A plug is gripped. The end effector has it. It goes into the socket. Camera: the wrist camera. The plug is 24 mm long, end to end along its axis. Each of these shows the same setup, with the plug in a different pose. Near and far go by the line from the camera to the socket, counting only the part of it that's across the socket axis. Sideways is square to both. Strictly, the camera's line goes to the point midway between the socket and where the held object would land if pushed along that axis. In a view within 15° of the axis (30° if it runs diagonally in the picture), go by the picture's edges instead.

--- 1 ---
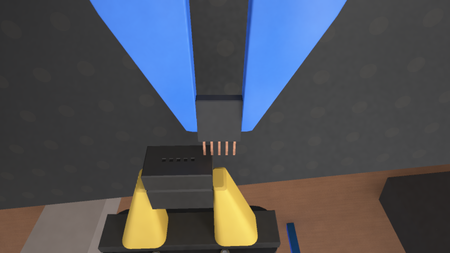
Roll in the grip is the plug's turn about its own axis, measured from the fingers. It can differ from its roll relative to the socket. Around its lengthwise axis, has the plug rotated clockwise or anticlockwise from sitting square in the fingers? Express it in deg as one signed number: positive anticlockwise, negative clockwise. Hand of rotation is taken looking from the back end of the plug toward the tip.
0

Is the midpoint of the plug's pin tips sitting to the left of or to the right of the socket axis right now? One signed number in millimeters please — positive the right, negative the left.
14.4

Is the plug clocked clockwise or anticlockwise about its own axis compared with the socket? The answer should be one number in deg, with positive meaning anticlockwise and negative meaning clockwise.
-1
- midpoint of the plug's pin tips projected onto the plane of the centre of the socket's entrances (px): [219, 159]

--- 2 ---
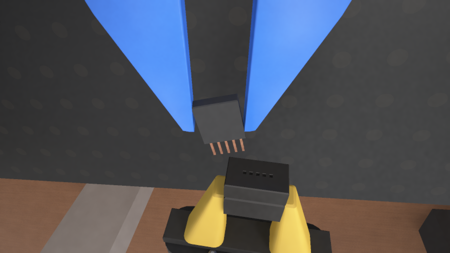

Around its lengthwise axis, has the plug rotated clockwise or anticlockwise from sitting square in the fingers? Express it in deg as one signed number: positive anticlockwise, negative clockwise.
0

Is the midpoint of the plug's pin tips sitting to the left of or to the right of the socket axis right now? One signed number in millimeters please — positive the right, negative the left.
-11.2

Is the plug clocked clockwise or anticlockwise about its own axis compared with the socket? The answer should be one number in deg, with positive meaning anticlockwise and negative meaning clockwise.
10
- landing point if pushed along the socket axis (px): [228, 173]

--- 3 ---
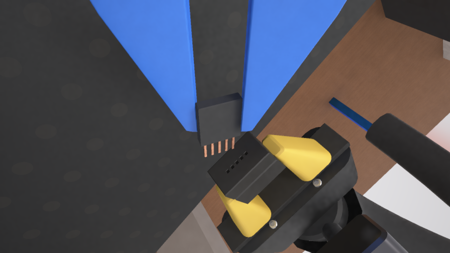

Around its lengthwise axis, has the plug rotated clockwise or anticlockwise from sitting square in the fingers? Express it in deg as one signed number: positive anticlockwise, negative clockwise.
21

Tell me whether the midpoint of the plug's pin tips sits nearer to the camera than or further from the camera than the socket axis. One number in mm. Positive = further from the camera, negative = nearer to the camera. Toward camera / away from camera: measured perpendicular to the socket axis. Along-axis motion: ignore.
-0.1

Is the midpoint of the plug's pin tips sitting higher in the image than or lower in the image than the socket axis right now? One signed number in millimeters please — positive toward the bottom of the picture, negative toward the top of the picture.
0.0

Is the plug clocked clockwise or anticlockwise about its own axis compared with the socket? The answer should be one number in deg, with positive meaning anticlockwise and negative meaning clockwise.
-11
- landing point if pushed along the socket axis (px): [236, 162]

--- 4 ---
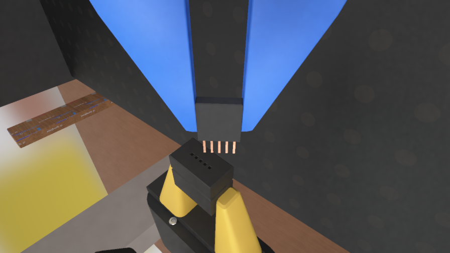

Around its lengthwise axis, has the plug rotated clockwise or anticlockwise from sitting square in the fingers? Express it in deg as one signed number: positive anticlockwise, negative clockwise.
-3

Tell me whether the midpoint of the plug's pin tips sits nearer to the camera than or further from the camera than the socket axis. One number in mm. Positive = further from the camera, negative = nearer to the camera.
-8.2

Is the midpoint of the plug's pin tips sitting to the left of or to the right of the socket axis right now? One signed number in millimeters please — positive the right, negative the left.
7.2

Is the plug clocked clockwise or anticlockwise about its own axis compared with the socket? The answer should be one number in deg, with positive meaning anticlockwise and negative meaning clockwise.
40
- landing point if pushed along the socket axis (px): [219, 176]

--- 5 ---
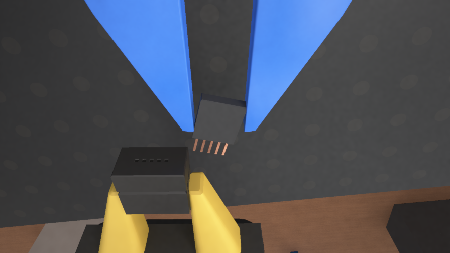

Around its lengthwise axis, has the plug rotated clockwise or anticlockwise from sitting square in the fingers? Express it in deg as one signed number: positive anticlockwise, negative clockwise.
0

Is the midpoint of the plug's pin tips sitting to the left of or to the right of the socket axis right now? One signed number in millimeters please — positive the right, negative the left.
19.7

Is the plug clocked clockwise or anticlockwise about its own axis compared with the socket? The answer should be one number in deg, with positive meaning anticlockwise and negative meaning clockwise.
0
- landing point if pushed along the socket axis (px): [208, 154]

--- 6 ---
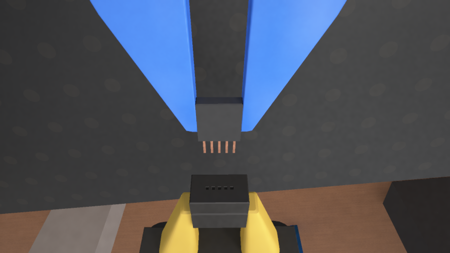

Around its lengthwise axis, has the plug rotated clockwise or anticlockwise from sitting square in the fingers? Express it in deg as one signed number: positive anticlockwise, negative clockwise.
0

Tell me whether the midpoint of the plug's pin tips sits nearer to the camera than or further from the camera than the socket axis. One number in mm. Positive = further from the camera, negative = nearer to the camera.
0.0

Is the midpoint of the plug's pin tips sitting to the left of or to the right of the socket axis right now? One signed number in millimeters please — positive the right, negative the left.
0.0

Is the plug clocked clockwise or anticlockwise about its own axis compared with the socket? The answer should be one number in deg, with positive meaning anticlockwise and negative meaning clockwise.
0
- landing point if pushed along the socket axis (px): [219, 188]

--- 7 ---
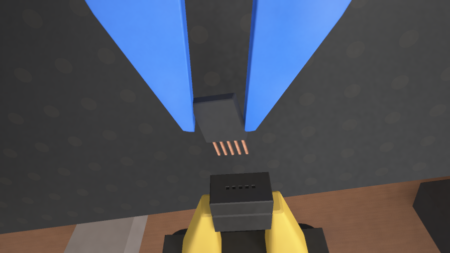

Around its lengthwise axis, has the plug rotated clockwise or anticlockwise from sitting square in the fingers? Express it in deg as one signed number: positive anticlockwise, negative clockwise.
-14

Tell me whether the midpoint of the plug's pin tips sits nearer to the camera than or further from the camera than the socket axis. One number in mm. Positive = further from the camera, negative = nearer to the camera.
1.0

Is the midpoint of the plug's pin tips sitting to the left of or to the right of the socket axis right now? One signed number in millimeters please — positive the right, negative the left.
-1.8

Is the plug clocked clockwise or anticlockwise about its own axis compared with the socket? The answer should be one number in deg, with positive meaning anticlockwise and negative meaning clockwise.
-13
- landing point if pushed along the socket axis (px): [235, 185]
